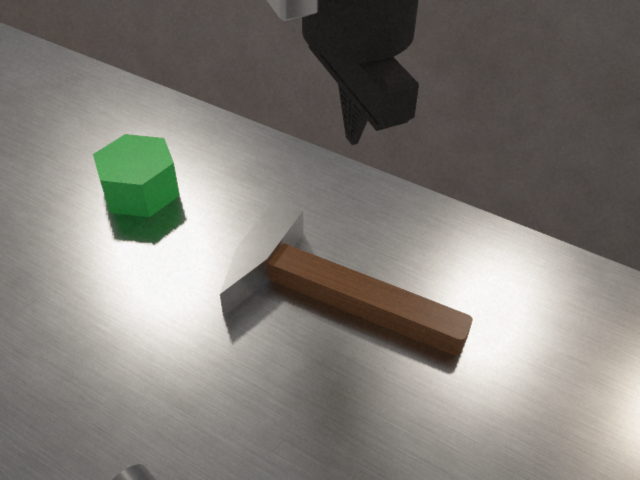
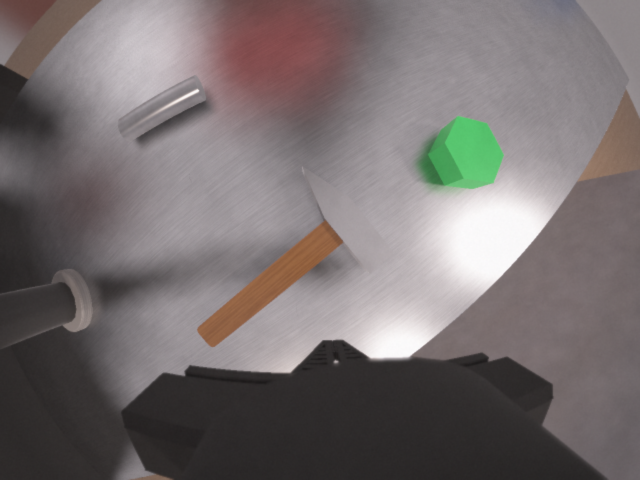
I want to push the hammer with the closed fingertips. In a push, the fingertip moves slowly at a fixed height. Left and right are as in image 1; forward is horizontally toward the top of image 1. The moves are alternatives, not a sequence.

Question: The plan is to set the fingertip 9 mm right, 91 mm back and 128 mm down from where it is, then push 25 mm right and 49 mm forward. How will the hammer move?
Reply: It slides, and turns counterclockwise by about 20° (seen from above).

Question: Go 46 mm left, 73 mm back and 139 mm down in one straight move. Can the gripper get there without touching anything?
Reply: No.

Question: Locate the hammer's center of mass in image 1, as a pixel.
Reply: (272, 254)

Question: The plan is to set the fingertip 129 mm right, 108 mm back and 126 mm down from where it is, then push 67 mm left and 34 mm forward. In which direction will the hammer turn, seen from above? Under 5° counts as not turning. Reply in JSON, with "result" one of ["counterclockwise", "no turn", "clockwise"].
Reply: {"result": "no turn"}

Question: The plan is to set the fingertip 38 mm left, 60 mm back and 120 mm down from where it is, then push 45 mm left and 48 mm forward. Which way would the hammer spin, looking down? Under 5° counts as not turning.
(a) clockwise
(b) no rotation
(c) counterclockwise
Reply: a

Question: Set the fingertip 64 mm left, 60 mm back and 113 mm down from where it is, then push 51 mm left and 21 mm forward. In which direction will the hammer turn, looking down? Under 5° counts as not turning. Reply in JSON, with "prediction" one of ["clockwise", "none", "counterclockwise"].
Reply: {"prediction": "clockwise"}

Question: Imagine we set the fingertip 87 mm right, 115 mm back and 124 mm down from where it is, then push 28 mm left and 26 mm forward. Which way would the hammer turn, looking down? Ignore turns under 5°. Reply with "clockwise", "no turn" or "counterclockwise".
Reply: no turn

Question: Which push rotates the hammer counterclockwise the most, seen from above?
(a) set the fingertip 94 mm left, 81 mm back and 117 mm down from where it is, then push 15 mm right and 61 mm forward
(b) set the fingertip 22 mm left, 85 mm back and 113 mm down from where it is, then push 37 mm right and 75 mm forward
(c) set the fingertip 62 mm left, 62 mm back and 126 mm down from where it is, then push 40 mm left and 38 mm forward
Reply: (b)

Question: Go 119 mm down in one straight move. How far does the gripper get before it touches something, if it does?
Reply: All the way

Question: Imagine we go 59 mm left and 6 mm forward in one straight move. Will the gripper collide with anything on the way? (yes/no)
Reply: no
